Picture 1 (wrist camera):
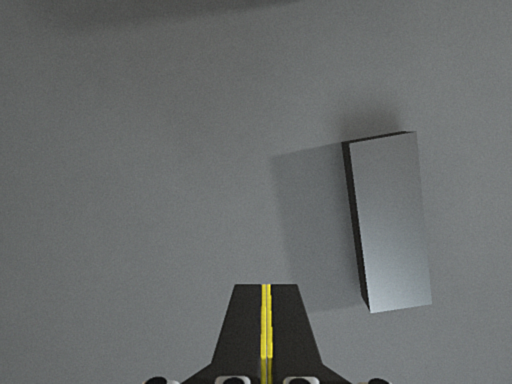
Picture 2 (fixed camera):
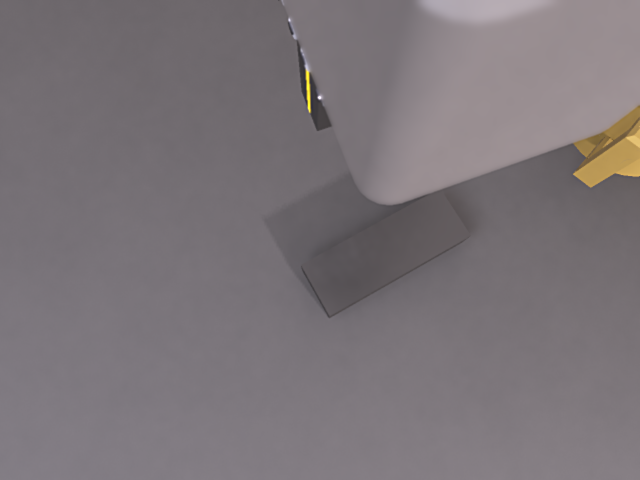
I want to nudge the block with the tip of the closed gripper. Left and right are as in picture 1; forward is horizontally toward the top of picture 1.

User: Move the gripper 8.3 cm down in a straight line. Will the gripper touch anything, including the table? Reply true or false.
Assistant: true
